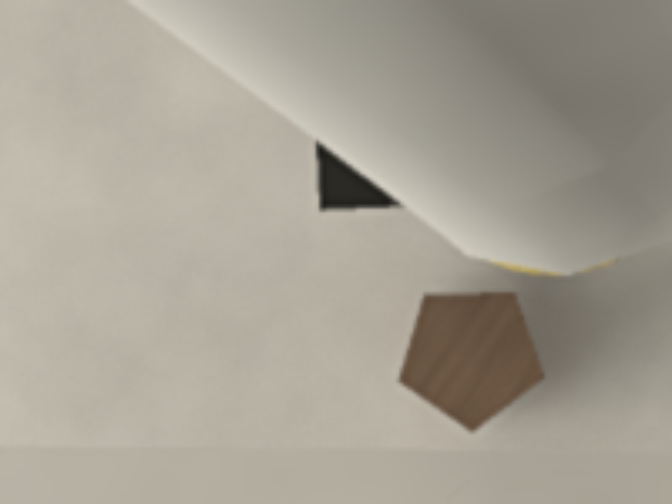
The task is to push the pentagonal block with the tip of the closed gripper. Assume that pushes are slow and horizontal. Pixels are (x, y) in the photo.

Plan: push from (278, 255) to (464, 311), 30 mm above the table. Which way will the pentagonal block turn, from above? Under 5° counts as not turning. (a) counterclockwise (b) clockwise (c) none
b
